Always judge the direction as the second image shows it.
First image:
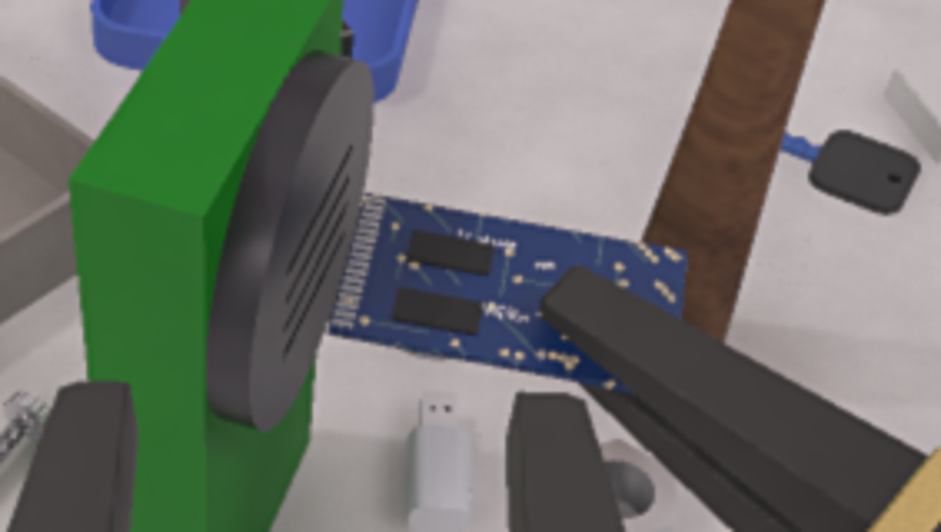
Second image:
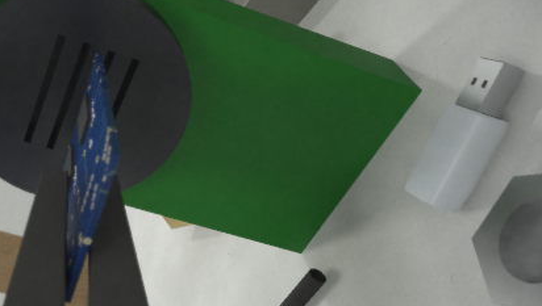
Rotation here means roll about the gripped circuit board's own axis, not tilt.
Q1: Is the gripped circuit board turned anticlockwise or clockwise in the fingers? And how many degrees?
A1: Clockwise, 14.0 deg
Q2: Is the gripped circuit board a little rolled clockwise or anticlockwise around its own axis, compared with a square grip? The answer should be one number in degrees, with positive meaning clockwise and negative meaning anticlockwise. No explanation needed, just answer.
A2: 14.0
